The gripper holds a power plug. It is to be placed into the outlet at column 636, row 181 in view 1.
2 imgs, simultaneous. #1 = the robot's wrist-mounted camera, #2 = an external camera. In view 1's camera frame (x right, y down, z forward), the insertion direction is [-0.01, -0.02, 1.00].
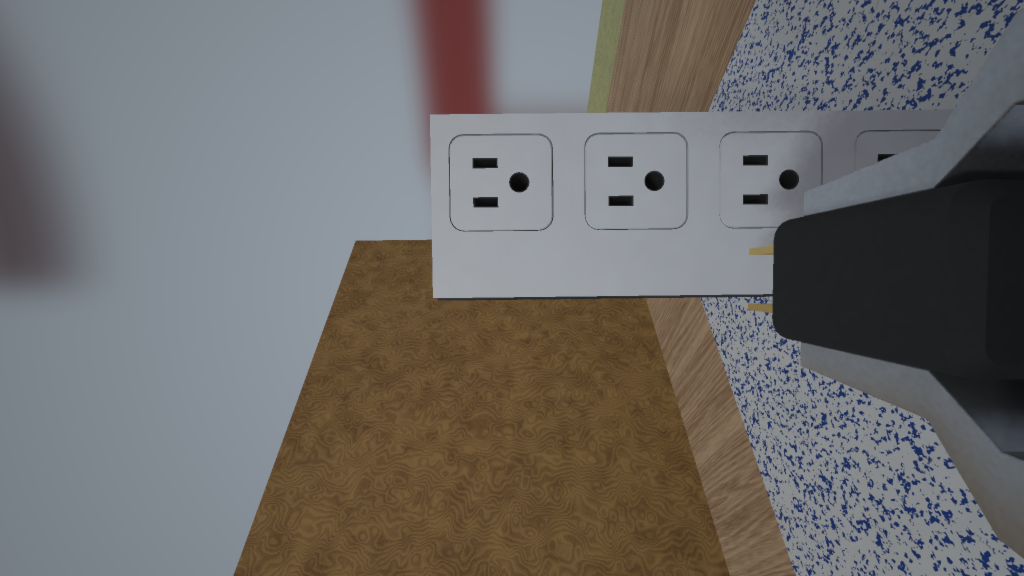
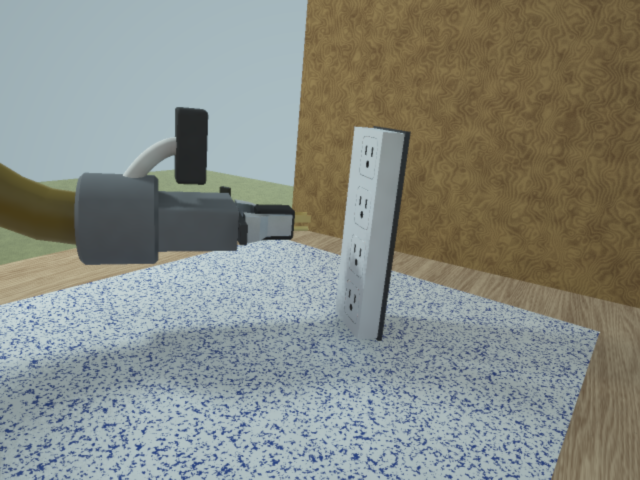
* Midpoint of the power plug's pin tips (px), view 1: x=783, y=279
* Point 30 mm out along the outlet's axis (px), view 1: x=674, y=151
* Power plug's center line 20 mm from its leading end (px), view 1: x=859, y=279
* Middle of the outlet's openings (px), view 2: x=362, y=208
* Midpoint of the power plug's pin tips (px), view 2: x=308, y=222
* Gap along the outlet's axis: 38 mm
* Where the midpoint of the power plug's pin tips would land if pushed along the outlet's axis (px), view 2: x=346, y=222
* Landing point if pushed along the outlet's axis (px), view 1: x=702, y=279
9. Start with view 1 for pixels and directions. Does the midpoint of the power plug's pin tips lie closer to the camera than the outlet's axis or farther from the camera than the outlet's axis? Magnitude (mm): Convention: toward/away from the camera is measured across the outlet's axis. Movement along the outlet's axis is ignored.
12 mm farther
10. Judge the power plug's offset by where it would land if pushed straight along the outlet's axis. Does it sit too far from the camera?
Yes.
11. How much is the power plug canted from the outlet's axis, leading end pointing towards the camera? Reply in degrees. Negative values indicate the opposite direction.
0
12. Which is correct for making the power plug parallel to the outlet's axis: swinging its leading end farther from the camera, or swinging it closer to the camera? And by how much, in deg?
0°
